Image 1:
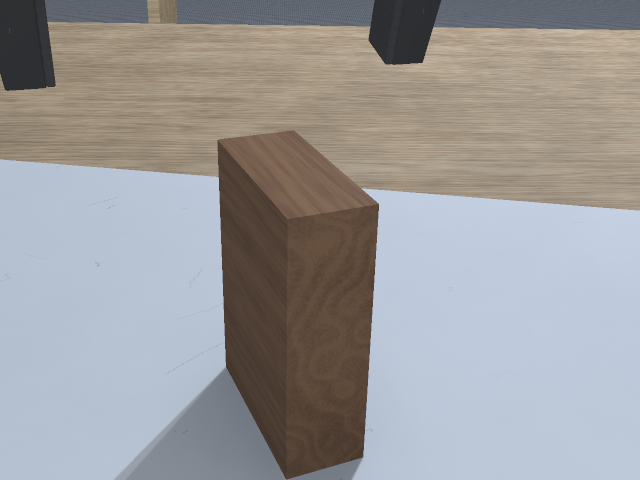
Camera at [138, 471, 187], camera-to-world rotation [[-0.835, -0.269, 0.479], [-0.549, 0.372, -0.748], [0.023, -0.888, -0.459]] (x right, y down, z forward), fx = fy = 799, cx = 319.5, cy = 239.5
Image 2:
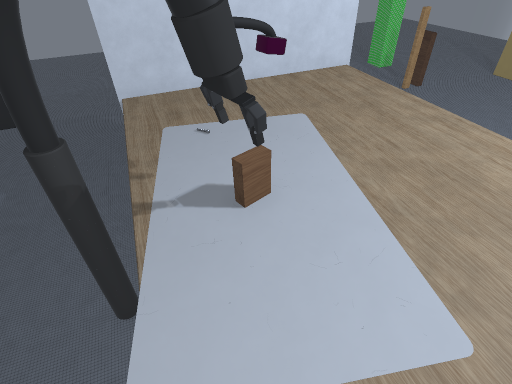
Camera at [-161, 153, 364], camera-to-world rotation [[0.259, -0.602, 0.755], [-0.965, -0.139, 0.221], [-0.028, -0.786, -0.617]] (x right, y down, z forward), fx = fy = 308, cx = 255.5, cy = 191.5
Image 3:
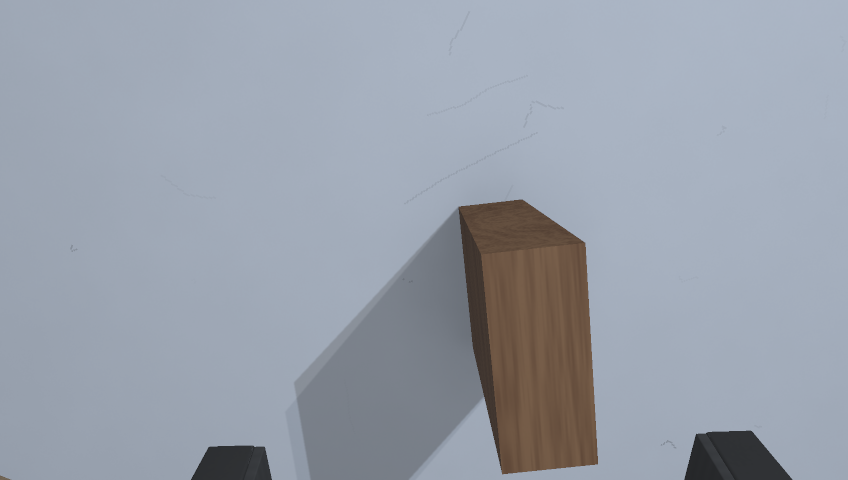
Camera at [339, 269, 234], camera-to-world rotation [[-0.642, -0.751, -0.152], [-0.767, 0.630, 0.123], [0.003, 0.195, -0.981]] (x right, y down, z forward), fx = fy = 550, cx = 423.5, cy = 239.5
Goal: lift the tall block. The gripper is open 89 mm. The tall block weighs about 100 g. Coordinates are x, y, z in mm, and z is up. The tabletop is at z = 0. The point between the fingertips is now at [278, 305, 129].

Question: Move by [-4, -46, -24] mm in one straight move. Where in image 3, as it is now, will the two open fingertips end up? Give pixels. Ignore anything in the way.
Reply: [445, 311] and [806, 301]

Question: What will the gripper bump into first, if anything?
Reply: Nothing
